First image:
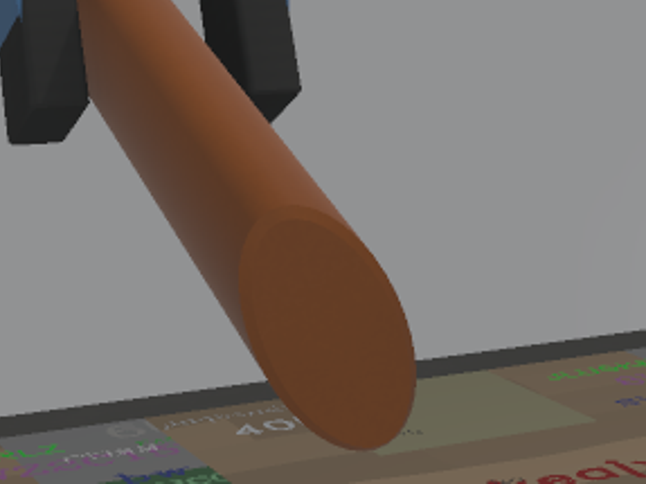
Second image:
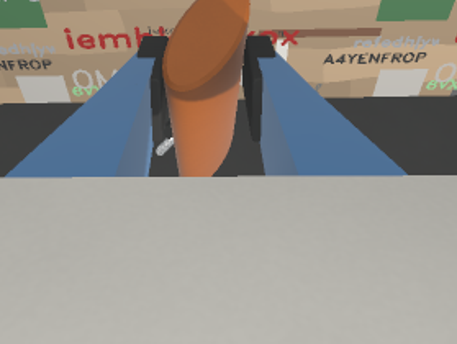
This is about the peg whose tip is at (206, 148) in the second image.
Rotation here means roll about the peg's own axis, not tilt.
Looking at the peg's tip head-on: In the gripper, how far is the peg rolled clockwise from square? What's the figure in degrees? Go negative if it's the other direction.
-29
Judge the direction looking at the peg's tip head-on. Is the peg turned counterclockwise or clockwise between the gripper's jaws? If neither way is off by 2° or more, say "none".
Counterclockwise
